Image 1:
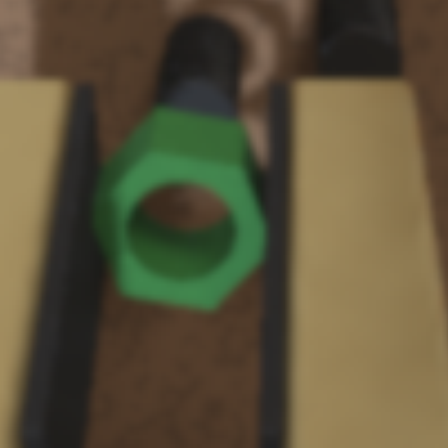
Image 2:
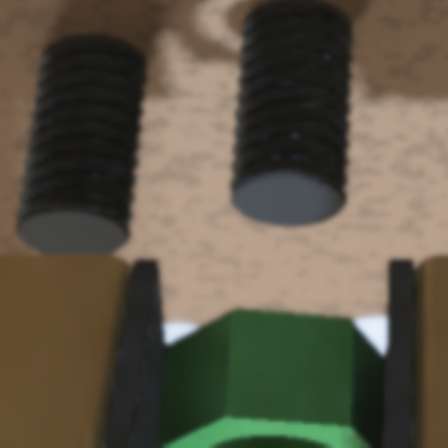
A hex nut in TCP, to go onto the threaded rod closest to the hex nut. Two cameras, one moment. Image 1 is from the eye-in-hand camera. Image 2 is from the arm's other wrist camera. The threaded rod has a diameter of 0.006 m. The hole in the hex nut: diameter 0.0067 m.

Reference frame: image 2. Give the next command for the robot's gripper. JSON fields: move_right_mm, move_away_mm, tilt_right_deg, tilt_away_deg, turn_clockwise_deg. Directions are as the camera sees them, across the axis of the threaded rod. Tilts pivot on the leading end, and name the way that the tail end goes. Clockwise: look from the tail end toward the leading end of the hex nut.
{"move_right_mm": 0.0, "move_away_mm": -0.2, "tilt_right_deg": 0, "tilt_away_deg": 0, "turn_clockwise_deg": 0}
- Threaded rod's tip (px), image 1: (194, 122)
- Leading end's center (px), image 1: (187, 181)
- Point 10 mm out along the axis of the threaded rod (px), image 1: (183, 210)
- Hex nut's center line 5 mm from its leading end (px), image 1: (181, 230)
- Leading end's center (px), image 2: (279, 351)
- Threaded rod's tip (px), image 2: (288, 203)
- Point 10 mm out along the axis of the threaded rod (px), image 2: (276, 408)
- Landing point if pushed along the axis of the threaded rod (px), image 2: (287, 204)
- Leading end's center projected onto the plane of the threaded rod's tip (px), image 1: (195, 119)
